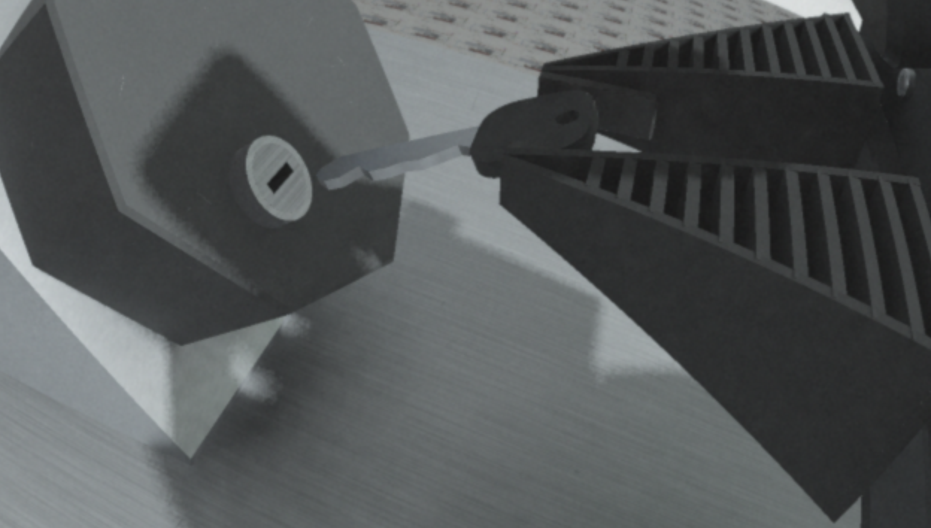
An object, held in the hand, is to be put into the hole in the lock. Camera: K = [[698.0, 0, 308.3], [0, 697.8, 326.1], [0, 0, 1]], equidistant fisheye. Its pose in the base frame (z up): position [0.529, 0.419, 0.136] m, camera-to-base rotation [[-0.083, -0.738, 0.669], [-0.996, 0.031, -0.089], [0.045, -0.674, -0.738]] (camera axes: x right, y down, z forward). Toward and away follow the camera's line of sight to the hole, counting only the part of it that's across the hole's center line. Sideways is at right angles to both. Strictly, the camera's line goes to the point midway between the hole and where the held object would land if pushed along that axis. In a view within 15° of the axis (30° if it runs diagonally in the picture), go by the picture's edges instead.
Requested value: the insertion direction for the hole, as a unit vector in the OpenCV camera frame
[-0.71, 0.19, 0.68]
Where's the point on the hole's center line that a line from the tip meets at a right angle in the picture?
(316, 160)
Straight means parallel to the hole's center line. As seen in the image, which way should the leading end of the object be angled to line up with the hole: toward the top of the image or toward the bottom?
bottom
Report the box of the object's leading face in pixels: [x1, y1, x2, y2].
[316, 168, 326, 184]
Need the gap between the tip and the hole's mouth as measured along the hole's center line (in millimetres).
9.5 mm
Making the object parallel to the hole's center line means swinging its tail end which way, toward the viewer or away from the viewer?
Toward
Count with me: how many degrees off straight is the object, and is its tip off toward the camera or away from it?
2 degrees, toward the camera.
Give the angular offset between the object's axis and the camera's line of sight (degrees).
56 degrees
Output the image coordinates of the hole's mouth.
(280, 177)
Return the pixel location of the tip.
(321, 176)
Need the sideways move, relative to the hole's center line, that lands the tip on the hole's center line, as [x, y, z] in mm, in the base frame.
[2.2, 0.8, 2.0]
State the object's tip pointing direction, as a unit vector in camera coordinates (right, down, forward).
[-0.79, 0.06, 0.60]
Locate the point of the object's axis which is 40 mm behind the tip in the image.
(532, 132)
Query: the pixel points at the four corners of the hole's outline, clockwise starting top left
(286, 161), (293, 171), (273, 194), (266, 184)
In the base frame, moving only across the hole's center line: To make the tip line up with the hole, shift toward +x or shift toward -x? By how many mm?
+x, 2.2 mm
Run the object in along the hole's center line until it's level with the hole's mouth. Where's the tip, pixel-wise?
(284, 192)
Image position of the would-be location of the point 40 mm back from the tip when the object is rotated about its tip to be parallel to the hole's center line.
(515, 93)
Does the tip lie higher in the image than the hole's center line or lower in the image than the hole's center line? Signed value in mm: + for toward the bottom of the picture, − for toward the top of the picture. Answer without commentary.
+3.0
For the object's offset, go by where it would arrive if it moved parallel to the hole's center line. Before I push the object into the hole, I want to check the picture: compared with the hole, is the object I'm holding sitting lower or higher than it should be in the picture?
lower
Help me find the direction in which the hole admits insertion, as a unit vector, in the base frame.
[0.37, 0.66, -0.66]
